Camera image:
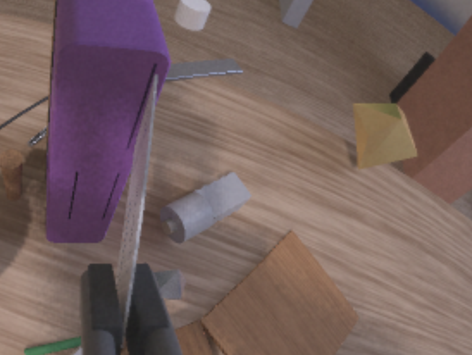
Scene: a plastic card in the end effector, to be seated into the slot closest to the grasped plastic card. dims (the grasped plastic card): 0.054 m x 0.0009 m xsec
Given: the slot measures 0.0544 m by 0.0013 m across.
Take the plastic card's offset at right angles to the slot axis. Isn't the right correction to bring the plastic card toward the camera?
No
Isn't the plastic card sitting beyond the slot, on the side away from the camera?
No
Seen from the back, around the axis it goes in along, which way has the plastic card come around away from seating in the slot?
Counterclockwise
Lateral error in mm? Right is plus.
2 mm
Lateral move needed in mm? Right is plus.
-2 mm
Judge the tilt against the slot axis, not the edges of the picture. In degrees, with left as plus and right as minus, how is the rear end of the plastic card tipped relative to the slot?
+13°
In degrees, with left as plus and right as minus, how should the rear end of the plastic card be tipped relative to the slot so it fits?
-13°
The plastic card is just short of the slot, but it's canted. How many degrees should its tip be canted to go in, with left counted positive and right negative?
+13°
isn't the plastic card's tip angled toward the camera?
yes
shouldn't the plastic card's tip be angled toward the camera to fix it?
no
